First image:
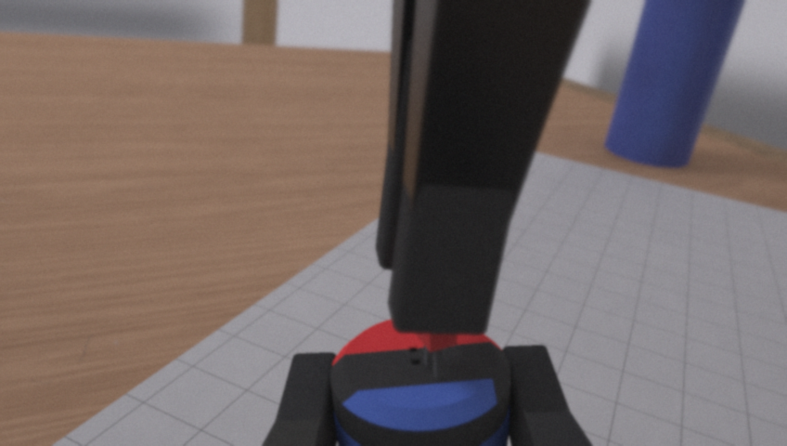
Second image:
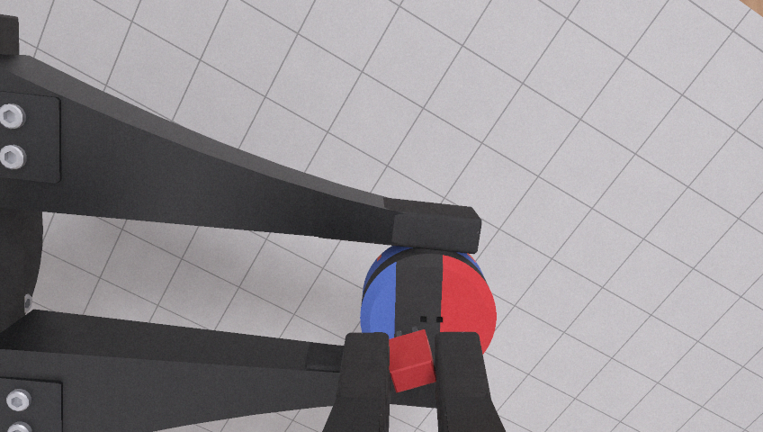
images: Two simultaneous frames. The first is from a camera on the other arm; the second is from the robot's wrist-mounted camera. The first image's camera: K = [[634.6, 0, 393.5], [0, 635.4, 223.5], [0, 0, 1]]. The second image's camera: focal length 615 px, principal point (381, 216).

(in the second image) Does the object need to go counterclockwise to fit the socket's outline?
No

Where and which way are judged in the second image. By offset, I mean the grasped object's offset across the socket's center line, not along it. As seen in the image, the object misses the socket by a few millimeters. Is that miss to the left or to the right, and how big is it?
To the left, 5.6 mm

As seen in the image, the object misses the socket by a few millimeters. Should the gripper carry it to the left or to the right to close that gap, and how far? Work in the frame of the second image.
To the right, 5.6 mm

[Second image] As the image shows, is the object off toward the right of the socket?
No

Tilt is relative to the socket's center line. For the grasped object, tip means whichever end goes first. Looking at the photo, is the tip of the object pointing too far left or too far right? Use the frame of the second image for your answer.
It's pointing too far left.

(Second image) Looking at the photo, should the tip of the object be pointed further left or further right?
It should be pointed further right.

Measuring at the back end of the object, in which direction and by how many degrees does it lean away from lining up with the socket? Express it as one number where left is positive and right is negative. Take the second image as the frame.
-2°

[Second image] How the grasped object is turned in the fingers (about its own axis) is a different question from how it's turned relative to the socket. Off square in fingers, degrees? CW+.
-15°

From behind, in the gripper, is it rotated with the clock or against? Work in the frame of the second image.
against

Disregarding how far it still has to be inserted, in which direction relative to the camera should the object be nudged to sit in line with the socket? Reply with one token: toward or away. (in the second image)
toward

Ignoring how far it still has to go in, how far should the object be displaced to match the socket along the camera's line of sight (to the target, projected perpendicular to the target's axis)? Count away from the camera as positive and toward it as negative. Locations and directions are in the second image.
-1.6 mm

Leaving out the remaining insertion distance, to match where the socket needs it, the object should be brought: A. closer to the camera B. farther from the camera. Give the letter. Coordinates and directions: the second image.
A
